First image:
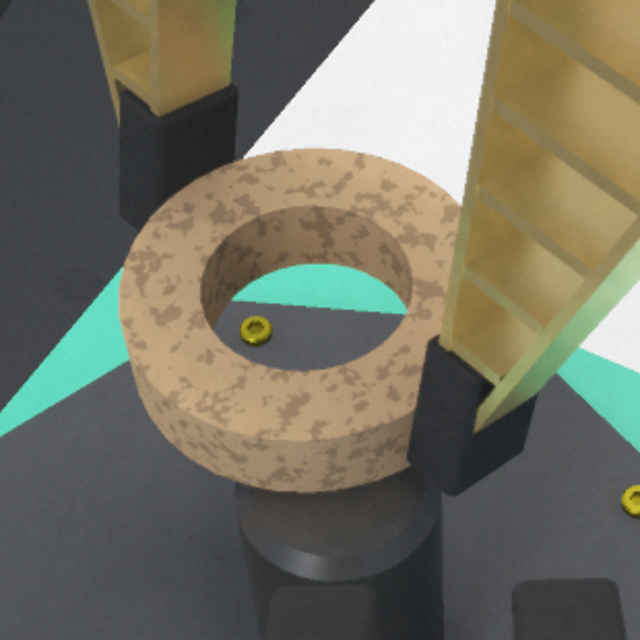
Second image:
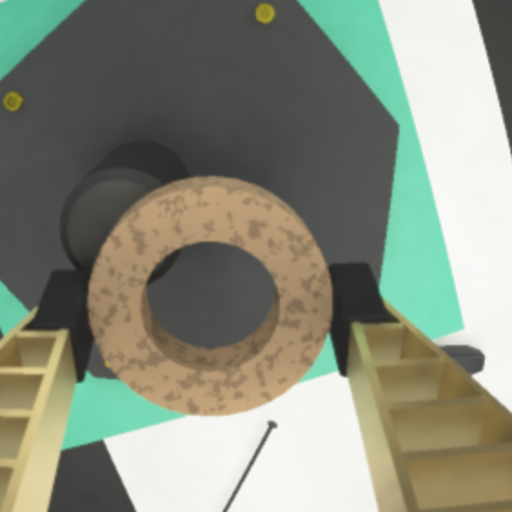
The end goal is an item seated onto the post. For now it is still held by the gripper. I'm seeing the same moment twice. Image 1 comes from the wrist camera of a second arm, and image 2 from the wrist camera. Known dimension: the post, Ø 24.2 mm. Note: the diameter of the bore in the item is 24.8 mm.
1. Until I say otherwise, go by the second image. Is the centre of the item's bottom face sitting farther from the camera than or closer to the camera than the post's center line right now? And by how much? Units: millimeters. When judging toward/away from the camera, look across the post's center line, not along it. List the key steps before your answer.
The second image: leading end at (210, 289), post at (119, 232)
The first image: leading end at (313, 342), post at (337, 481)
Let g be the gap along the axis, d the offset away from the second image's camera, and s the offset to the right in the second image
s ≈ 19.3 mm
In the second image it looks 1.7 mm out along the axis: 0.28 g + 0.93 d - 0.24 s = 1.7
In the first image it looks 17.2 mm out along the axis: 0.55 g + 0.32 d + 0.77 s = 17.2
Solving: g = 0.4 mm, d = 6.7 mm
=> Farther, 6.7 mm
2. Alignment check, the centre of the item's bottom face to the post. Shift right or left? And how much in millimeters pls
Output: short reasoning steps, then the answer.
Leading end at (210, 289), post at (119, 232)
Gap along the axis ≈ 0.3 mm
Pushed straight on, it lands at (210, 288)
Its miss has a component of 101.5 px right
Scale that way ≈ 5.27 px/mm
Offset = 101.5 / 5.27 = 19.3 mm
=> Left, 19.3 mm
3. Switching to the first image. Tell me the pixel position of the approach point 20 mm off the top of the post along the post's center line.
(326, 378)
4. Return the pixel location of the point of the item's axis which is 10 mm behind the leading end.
(307, 289)
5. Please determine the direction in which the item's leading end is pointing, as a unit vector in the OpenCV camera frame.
[0.01, 0.54, 0.84]
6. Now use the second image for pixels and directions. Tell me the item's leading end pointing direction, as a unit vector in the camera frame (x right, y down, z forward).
[0.00, -0.25, 0.97]
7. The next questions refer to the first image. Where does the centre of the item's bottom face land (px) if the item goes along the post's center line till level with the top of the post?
(313, 343)
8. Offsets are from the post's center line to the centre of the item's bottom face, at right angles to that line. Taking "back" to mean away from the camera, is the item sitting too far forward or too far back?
too far back
